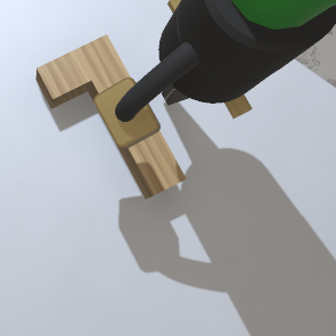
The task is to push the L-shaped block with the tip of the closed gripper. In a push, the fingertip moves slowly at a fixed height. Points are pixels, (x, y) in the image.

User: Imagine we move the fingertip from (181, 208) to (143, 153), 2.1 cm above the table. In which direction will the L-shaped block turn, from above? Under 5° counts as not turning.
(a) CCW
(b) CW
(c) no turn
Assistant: c
